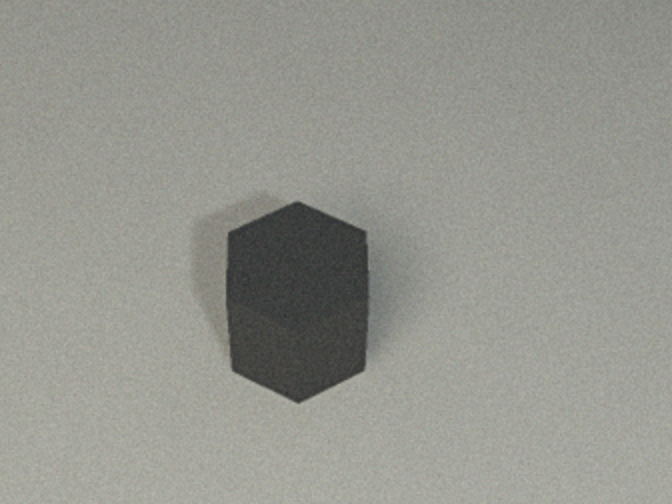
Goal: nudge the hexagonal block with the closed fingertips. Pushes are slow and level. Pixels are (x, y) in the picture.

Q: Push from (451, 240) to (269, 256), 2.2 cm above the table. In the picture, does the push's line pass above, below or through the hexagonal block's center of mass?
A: Above it

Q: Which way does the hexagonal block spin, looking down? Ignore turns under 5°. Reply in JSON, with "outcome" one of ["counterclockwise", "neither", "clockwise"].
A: {"outcome": "counterclockwise"}
